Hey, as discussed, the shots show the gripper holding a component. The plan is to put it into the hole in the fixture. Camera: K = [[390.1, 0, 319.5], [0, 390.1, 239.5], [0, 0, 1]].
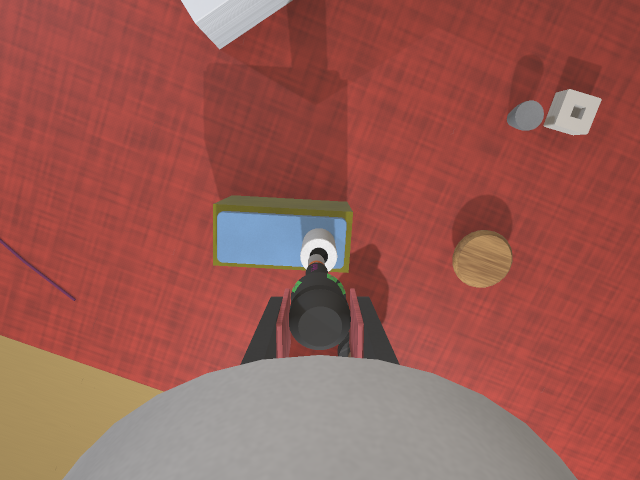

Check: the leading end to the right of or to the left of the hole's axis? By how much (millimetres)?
1.5 mm left

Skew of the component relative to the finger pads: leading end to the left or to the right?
Left

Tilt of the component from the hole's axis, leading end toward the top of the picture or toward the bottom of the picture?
Up

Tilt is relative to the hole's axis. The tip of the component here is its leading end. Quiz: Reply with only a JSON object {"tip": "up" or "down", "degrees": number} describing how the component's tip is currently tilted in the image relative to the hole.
{"tip": "up", "degrees": 2}

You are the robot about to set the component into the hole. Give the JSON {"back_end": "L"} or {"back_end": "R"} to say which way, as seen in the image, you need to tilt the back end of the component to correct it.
{"back_end": "L"}

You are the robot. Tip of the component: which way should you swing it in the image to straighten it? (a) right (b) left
a
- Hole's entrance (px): [318, 256]
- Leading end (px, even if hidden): [316, 261]
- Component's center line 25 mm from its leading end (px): [317, 276]
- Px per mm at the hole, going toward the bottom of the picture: 1.6
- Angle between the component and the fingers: 3°
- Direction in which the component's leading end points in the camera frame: [-0.03, -0.25, 0.97]

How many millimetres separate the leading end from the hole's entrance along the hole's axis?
Hard to tell from nearly end-on: roughly 0 to 17 mm. A look from the side would settle it.
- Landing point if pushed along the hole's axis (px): [316, 256]
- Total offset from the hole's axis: 1.5 mm
